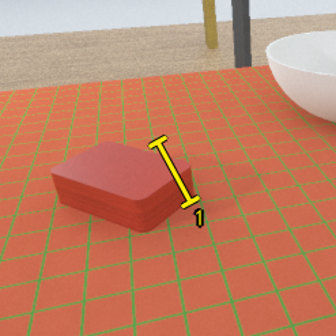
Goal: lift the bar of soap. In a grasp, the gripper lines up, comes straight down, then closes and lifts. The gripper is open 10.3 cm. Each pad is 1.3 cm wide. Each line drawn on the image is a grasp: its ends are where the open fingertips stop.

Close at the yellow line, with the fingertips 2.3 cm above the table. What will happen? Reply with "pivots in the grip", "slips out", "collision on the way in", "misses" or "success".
slips out
